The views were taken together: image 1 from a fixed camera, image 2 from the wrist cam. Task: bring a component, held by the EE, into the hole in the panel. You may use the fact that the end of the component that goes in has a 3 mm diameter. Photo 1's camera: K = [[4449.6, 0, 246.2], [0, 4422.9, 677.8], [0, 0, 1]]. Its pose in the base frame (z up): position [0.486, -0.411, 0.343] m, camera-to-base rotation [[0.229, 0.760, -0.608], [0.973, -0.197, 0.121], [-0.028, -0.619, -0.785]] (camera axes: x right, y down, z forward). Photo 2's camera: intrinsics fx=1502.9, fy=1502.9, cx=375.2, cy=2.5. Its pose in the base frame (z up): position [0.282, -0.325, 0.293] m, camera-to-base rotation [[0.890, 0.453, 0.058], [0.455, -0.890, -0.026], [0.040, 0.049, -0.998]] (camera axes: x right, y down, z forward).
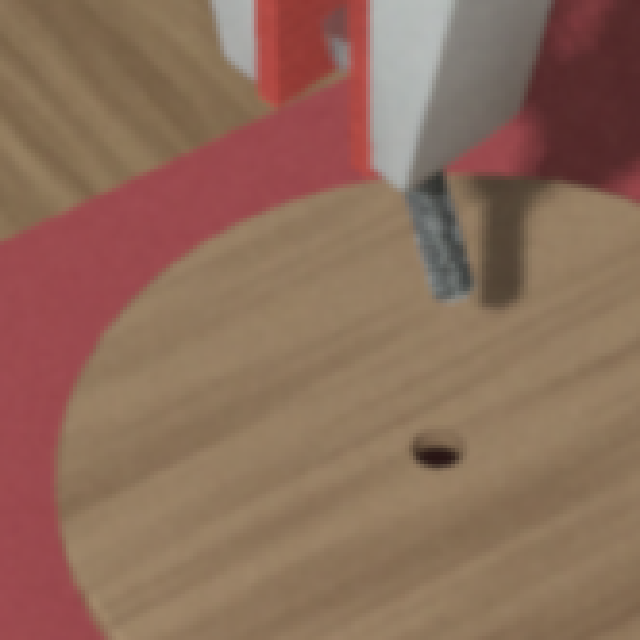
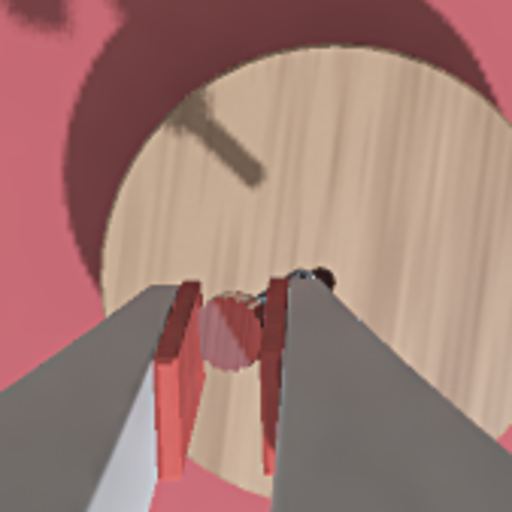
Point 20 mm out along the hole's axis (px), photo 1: (439, 236)
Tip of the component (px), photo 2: (302, 281)
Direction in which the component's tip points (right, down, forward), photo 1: [0.25, 0.77, 0.59]
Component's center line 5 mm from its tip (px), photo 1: (436, 226)
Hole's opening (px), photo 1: (438, 448)
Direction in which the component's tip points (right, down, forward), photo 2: [0.29, -0.06, 0.96]
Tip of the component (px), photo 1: (453, 290)
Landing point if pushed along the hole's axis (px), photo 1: (452, 410)
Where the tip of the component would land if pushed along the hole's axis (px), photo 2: (303, 257)

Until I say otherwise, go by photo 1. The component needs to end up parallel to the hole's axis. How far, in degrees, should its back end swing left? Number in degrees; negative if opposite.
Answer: -13.2

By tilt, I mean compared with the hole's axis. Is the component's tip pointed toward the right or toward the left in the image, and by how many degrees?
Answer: Toward the right, 13.2°

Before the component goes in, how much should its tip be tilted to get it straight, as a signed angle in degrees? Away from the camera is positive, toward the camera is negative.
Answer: +13.8°

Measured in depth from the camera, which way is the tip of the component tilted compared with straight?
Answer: Toward the camera

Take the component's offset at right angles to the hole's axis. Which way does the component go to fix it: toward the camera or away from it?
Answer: Toward the camera, 3 mm.

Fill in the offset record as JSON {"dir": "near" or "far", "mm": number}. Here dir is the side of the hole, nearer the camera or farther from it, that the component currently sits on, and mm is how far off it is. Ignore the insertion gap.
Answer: {"dir": "far", "mm": 3}
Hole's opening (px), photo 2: (319, 282)
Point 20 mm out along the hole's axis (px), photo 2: (320, 329)

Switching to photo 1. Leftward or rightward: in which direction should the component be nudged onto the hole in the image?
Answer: Leftward

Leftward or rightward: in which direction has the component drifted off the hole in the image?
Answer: Rightward
